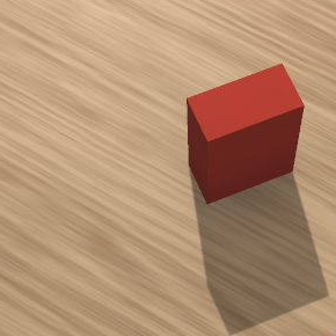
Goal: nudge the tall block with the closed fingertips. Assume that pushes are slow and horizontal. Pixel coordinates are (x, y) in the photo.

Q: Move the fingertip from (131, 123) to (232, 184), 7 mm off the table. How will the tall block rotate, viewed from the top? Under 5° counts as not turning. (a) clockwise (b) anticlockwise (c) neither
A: b

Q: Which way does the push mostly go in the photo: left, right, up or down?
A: right
